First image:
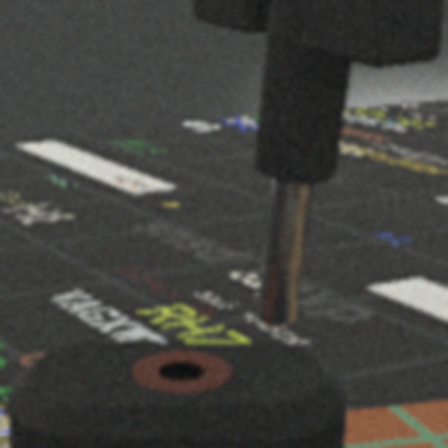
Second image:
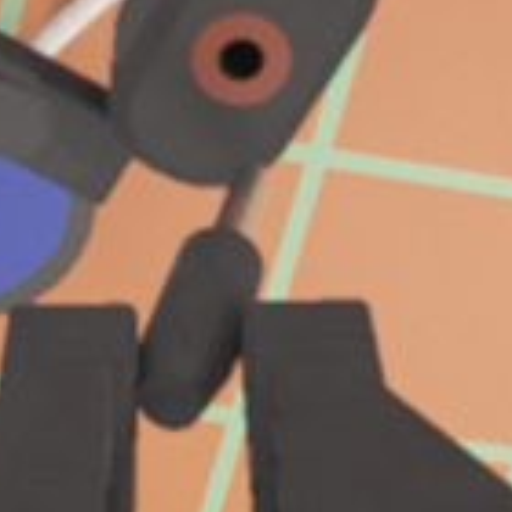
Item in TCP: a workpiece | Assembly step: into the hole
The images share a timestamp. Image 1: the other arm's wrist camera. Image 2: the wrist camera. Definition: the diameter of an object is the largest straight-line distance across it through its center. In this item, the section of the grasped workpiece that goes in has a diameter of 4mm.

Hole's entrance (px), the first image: [181, 371]
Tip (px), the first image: [275, 320]
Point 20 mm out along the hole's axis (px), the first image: [182, 176]
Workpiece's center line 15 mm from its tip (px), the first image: [291, 192]
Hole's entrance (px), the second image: [241, 59]
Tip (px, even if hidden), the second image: [253, 178]
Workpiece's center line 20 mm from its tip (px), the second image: [216, 277]
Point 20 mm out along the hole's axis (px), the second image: [250, 155]
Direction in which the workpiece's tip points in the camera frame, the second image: [0.21, -0.33, 0.92]
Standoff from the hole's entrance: 2.7 mm
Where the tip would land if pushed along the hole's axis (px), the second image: [251, 165]
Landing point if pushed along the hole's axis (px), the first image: [274, 344]

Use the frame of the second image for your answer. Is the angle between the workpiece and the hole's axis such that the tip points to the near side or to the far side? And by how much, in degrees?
4° to the far side

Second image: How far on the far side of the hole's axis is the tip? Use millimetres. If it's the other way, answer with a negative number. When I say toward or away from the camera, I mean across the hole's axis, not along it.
+11.8

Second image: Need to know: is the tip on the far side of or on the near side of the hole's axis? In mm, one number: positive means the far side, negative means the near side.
+11.8

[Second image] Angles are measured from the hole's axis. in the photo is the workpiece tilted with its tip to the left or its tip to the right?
right

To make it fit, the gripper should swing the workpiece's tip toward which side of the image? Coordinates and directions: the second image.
Left

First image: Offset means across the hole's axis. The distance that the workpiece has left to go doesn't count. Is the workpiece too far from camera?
Yes

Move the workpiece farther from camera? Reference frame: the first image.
No
